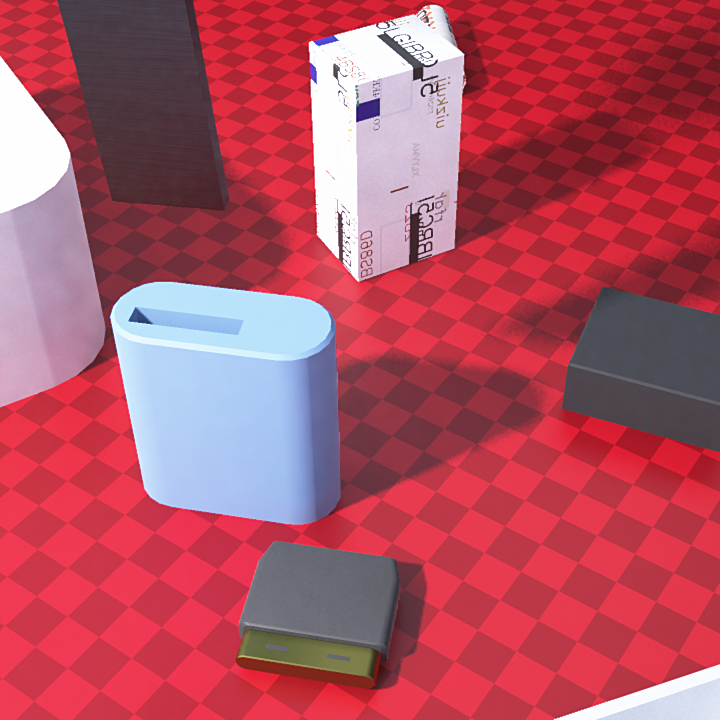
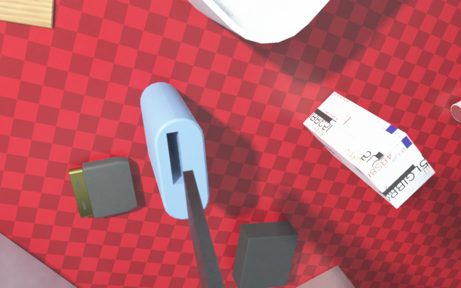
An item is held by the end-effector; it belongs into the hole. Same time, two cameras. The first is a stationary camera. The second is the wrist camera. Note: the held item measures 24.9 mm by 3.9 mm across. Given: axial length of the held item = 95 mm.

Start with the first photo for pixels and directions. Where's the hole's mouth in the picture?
(186, 320)

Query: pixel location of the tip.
(170, 200)

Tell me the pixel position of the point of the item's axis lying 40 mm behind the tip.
(132, 35)

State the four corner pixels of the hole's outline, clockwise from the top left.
(135, 306), (244, 320), (237, 335), (127, 321)

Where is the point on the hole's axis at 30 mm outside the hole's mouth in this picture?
(170, 214)

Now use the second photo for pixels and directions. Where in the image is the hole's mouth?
(175, 158)

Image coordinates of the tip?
(190, 199)

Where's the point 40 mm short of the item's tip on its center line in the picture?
(206, 267)

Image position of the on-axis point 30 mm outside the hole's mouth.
(189, 192)

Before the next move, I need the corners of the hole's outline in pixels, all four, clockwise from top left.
(166, 133), (178, 131), (184, 182), (173, 185)

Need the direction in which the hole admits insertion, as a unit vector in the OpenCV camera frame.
[-0.30, -0.40, 0.87]

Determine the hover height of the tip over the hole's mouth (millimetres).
34 mm

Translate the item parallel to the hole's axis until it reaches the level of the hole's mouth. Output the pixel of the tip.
(174, 160)

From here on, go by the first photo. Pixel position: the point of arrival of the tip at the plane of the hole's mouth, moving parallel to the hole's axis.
(188, 322)

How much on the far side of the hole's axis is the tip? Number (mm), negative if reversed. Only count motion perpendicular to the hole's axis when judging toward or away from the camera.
-1

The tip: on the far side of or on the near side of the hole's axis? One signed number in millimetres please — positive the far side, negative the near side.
-1

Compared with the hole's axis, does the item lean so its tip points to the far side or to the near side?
far side

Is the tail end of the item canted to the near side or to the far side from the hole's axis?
near side

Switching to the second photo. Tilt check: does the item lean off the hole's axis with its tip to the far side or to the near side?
far side

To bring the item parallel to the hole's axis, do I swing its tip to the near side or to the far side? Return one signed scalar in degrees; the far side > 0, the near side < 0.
-3
